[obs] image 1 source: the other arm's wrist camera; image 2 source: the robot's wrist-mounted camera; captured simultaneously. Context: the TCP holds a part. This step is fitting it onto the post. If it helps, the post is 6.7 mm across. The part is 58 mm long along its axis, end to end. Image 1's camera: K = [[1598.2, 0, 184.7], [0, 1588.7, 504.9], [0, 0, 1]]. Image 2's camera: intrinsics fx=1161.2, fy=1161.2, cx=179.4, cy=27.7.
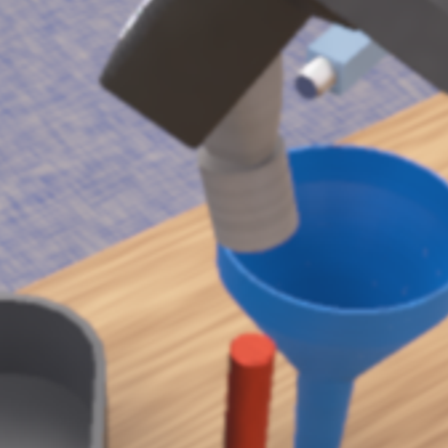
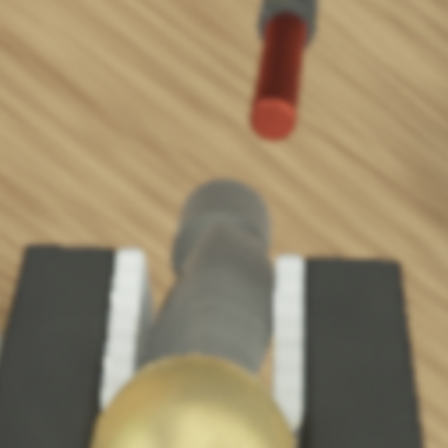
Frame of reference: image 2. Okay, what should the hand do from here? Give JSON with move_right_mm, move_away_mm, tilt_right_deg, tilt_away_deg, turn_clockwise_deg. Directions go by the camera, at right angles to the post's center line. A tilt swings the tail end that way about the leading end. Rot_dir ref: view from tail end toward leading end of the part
{"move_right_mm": 3.8, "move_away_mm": -0.2, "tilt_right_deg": -2, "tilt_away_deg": 14, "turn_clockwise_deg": 0}

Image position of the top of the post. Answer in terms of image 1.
(252, 346)

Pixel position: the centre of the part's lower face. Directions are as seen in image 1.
(255, 228)

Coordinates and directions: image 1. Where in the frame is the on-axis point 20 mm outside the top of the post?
(262, 237)

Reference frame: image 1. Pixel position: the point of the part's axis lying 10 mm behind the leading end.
(242, 161)

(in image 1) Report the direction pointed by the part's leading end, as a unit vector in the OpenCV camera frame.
[0.19, 0.71, 0.68]

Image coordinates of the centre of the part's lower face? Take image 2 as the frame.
(225, 221)

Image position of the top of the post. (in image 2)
(272, 122)

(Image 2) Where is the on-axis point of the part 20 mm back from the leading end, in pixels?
(215, 292)

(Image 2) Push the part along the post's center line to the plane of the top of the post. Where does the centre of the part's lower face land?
(244, 119)

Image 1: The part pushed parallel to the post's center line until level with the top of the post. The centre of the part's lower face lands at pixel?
(245, 364)

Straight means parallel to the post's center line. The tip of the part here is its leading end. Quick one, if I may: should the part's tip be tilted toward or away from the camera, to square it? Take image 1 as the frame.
Away

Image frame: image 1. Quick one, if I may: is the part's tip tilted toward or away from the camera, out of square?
Toward
